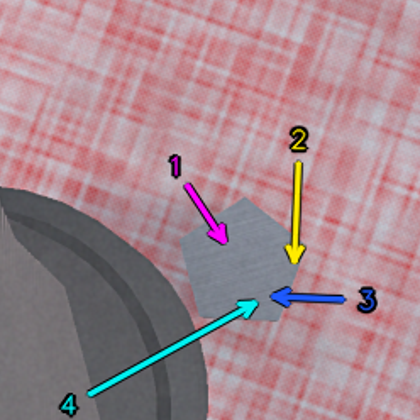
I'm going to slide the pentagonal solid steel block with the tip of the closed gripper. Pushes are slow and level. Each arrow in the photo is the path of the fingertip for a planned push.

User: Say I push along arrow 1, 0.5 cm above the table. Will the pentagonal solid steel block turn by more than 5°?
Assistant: No
